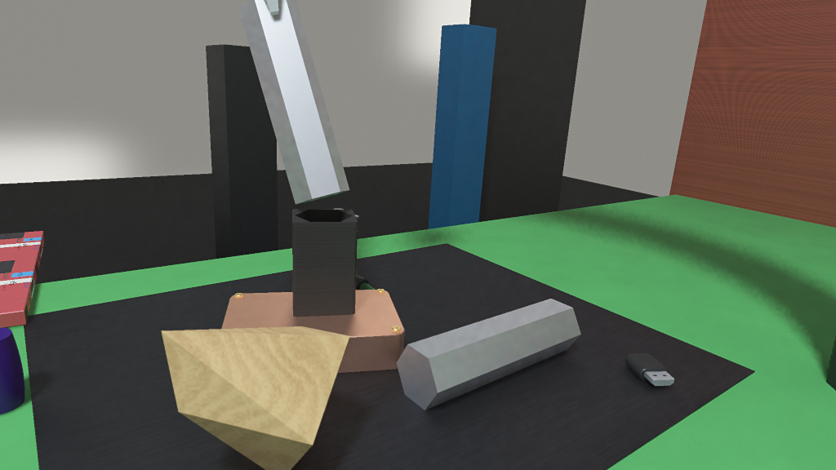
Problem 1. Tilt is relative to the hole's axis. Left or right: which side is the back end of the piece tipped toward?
Left
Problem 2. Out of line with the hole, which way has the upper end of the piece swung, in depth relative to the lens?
Away from the lens
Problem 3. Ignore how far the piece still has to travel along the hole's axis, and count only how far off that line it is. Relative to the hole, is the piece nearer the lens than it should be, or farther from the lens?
Farther
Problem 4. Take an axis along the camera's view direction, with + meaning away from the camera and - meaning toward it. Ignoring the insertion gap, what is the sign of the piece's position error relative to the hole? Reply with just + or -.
+
